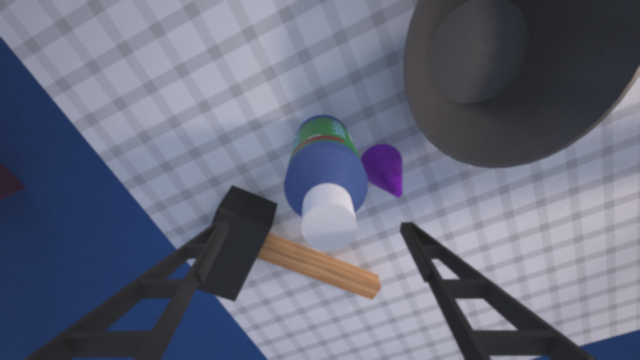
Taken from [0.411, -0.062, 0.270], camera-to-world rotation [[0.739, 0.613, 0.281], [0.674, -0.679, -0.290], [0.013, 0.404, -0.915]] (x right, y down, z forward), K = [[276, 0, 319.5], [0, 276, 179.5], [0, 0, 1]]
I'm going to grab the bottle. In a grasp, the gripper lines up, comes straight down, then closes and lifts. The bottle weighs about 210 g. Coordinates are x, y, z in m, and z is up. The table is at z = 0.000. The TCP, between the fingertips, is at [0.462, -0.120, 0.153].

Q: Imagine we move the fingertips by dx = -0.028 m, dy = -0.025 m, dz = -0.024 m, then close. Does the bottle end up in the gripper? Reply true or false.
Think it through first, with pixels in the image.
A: Open fingertips: [176, 202] and [324, 203]
Their height above the table: 0.129 m
Way in: a finger hits the bottle at [329, 232].
Answer: false

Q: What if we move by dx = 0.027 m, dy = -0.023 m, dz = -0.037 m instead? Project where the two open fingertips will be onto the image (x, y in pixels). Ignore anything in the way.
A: [259, 239] and [386, 240]

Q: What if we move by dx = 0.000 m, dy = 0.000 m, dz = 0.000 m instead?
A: [228, 225] and [399, 226]

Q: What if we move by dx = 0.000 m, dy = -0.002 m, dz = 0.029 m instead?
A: [205, 268] and [415, 268]

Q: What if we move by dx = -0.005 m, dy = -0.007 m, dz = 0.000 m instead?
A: [213, 228] and [383, 229]
